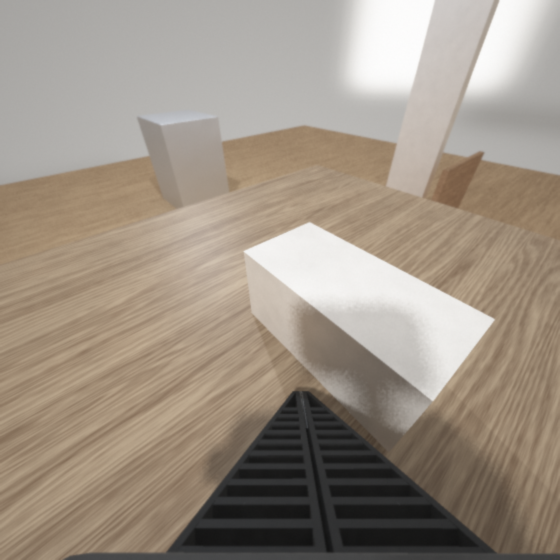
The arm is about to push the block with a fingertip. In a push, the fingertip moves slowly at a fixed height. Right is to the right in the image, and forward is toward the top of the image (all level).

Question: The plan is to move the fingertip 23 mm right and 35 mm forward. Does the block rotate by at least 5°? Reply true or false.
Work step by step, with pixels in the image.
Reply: The push goes from [300, 398] to [330, 347].
In the image, it goes mostly up.
The center of mass is at [341, 315]. Projected to the push's height, it's at [336, 336].
The push's line passes through the center of mass.
Pushing up, through the center of mass, slides it with almost no turn.
Answer: false

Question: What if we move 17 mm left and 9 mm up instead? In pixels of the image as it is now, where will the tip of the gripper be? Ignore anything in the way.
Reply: [271, 391]

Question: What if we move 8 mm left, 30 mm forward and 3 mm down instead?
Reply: [286, 356]
